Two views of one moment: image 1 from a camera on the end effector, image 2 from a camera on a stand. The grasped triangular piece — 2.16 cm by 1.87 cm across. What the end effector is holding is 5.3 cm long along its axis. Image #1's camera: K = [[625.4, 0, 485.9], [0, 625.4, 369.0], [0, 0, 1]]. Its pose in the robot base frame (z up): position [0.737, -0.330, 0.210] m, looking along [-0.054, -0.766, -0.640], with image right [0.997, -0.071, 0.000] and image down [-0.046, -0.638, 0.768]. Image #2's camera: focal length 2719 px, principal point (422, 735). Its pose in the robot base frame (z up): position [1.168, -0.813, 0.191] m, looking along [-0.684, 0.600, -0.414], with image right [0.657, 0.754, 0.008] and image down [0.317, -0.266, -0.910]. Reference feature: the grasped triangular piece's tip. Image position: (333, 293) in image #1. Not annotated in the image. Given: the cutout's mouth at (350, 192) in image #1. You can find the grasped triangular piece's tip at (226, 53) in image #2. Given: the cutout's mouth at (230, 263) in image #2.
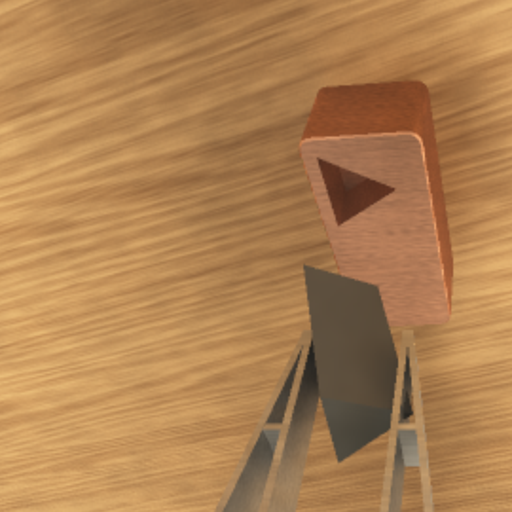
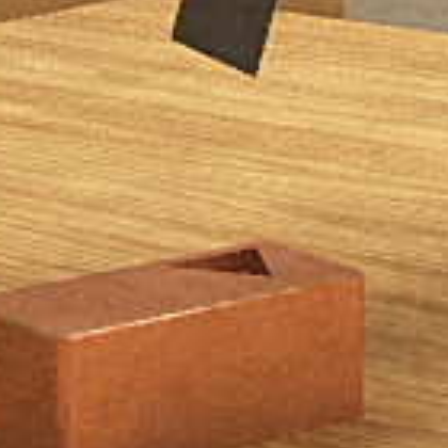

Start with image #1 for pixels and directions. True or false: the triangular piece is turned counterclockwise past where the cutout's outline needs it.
False

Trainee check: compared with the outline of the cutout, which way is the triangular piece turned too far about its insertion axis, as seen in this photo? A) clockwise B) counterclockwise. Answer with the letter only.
A

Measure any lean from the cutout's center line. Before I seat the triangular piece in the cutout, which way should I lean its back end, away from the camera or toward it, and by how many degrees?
Away from the camera, by 13 degrees.

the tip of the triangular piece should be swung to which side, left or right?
right

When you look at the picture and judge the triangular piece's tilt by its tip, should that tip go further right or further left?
The tip should go further right.
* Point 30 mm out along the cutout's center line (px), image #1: (336, 251)
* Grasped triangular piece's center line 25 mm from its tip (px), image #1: (343, 347)
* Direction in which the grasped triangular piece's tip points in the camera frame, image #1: [-0.28, -0.64, 0.72]
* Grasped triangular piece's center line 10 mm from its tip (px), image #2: (237, 10)
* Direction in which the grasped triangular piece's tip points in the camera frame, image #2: [-0.29, 0.81, 0.52]
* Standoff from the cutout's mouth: 47 mm
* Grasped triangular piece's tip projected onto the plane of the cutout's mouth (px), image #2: (230, 265)
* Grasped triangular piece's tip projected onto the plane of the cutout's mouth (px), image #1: (356, 194)
